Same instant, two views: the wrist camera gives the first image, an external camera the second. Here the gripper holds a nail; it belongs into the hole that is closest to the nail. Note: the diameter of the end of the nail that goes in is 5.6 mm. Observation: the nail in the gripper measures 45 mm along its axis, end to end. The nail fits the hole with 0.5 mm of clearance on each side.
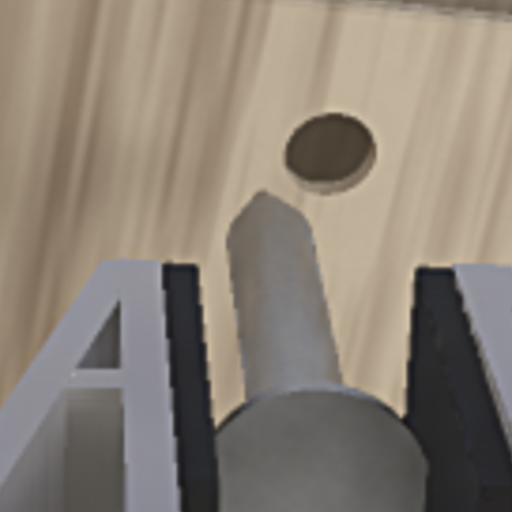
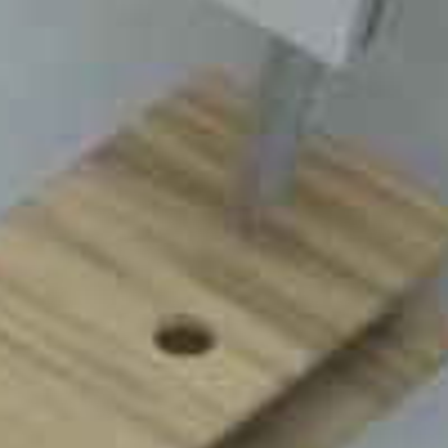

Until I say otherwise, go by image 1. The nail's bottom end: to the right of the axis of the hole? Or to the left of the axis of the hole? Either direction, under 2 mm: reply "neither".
left

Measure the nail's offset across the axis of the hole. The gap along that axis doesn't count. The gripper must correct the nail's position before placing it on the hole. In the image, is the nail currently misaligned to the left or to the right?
To the left

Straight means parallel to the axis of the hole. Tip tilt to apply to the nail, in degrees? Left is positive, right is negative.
+2°

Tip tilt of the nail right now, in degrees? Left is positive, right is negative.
-2°

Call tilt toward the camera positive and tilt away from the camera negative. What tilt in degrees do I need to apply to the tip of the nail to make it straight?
+9°

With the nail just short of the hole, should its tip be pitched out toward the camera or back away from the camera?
Out toward the camera

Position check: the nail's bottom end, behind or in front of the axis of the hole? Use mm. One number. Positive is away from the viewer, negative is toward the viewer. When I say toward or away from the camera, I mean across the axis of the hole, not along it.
-3.9

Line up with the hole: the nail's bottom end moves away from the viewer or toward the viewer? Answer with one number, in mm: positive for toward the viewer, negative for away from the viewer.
-3.9
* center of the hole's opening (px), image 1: (330, 154)
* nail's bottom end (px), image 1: (262, 195)
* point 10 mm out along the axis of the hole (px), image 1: (352, 223)
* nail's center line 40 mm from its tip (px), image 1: (305, 456)
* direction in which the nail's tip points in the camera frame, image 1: [0.06, -0.39, 0.92]
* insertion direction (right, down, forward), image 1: [-0.02, -0.52, 0.85]
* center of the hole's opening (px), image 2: (184, 335)
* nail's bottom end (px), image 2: (240, 237)
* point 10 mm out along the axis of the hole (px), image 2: (190, 260)
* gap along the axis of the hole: 9.8 mm
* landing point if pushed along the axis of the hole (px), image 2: (234, 311)
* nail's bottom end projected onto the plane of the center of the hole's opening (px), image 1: (244, 129)
